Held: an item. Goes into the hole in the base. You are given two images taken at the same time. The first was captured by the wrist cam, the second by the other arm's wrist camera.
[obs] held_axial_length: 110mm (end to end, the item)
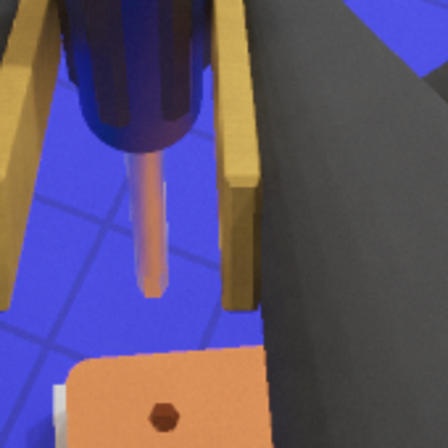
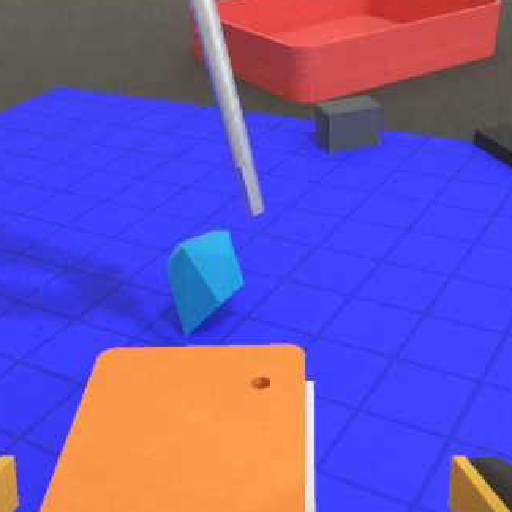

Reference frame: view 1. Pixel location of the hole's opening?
(164, 417)

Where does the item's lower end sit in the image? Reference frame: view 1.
(152, 284)

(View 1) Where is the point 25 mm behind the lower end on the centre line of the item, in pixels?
(148, 221)

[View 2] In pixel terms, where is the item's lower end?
(255, 212)

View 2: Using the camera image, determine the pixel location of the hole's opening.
(260, 382)

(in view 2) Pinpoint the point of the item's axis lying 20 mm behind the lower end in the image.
(228, 107)

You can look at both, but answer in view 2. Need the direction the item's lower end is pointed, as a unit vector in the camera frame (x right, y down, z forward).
[0.23, 0.78, 0.58]

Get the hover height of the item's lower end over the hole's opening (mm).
41

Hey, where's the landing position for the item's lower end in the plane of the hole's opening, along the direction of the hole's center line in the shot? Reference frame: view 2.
(266, 375)

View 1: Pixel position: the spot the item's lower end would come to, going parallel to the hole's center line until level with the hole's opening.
(146, 410)

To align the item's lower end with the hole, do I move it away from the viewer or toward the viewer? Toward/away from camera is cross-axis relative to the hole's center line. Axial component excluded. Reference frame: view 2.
Toward

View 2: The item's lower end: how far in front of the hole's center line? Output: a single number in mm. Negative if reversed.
-2

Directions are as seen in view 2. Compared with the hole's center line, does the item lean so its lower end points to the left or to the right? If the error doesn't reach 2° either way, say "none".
Right

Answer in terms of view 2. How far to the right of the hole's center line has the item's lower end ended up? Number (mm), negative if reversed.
+2

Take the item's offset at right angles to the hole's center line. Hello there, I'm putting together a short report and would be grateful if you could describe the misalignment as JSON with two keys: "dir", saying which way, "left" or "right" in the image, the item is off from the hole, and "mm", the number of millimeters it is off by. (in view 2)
{"dir": "right", "mm": 2}

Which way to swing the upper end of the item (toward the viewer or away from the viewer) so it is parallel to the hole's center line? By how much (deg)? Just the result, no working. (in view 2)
4° toward

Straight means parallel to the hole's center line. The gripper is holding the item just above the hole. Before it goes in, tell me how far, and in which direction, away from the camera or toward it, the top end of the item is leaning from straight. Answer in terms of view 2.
4 degrees, away from the camera

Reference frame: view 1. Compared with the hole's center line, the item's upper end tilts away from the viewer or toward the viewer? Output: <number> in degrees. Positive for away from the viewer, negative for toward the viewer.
-10

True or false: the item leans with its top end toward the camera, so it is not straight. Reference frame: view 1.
True
